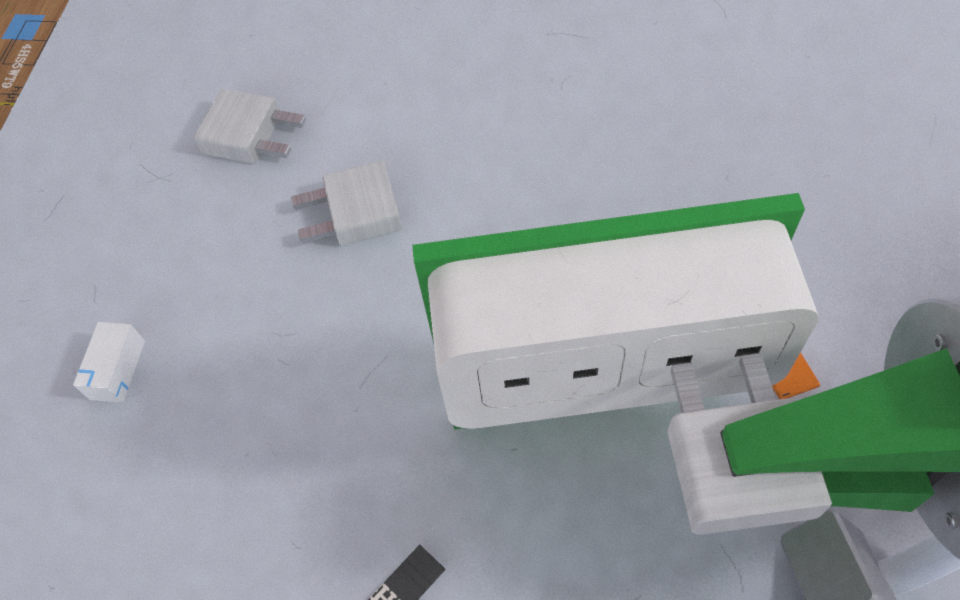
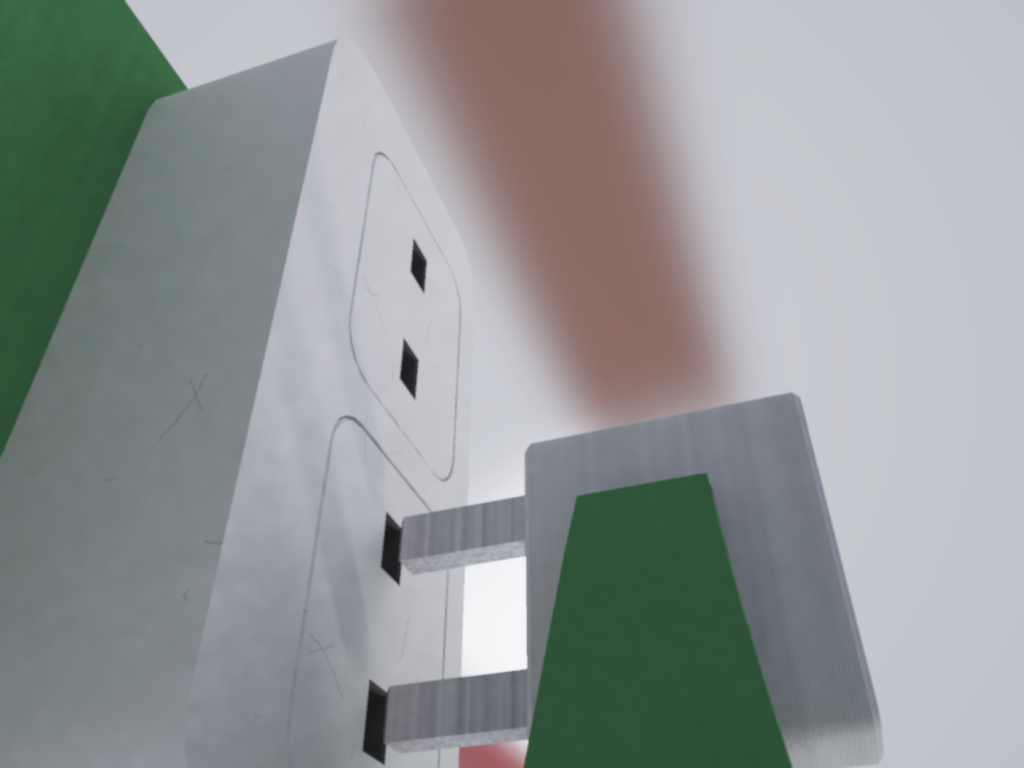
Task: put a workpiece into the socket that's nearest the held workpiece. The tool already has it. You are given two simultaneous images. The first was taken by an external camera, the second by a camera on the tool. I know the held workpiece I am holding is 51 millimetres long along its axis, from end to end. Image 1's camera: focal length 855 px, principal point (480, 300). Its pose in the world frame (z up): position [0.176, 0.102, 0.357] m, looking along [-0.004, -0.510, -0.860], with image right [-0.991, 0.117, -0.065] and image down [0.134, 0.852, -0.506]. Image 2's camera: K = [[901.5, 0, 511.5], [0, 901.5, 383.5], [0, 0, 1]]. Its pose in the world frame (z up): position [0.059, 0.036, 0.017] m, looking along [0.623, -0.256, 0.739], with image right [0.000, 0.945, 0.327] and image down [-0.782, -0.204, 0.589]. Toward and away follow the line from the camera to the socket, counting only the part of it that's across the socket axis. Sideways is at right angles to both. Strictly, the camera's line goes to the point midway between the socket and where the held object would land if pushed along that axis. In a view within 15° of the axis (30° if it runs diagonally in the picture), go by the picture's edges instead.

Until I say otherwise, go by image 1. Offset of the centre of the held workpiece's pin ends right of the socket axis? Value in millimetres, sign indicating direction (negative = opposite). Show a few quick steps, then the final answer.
Leading end at (715, 360), socket at (713, 356)
Gap along the axis ≈ 1.7 mm
Pushed straight in, it lands at (713, 356)
Its miss has a component of 0.1 px left
Scale that way ≈ 3.25 px/mm
Offset = 0.1 / 3.25 = 0.0 mm
So: 0.0

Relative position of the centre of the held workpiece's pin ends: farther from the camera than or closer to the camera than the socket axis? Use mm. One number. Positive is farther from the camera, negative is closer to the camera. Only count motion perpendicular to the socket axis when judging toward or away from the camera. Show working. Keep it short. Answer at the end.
Image 1: leading end at (715, 360), socket at (713, 356)
Image 2: leading end at (398, 627), socket at (385, 629)
Let g be the gap along the axis, d the offset away from image 1's camera, and s the offset to the right in image 1
s ≈ 0.0 mm
In image 1 it looks 1.6 mm out along the axis: 0.91 g + 0.41 d = 1.6
In image 2 it looks 1.5 mm out along the axis: 0.91 g - 0.42 d - 0.07 s = 1.5
Solving: g = 1.7 mm, d = 0.1 mm
So: 0.1

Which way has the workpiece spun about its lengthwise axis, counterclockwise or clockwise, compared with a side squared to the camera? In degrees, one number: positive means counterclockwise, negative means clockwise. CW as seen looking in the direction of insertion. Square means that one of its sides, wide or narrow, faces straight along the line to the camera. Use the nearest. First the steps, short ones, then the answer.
Across its leading end, its midline runs from (670, 366) to (759, 354)
Square to the camera, that would run from (670, 372) to (760, 349)
So it's rolled about 16° clockwise
So: -16

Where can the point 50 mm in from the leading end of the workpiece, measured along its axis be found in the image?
(760, 515)

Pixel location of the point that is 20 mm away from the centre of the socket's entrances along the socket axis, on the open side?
(730, 414)

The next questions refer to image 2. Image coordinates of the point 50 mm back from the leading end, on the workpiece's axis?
(825, 564)

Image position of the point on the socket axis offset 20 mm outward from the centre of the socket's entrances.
(542, 606)

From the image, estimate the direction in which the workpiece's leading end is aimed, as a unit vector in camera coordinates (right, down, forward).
[-0.95, 0.20, 0.26]

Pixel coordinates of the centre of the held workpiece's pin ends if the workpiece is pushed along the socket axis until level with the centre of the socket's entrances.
(385, 629)
